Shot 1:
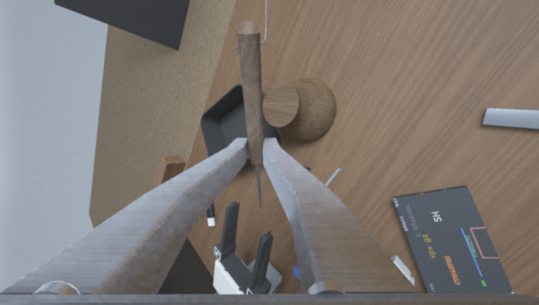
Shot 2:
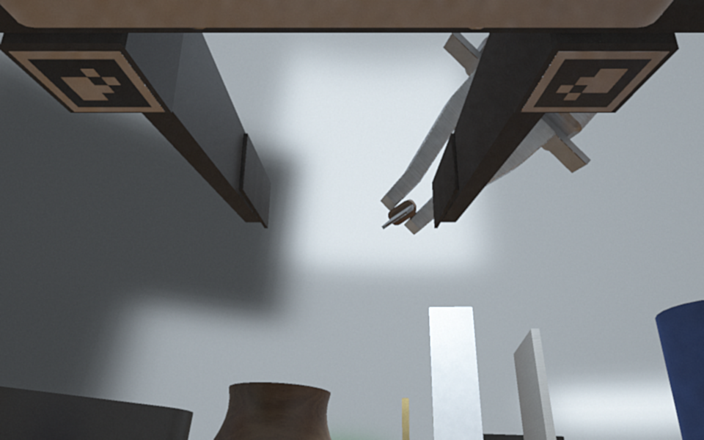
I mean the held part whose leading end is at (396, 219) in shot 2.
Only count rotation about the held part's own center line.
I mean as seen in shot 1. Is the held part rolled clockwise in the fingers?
no
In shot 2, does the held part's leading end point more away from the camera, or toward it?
toward
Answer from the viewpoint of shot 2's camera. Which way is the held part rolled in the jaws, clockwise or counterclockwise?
clockwise
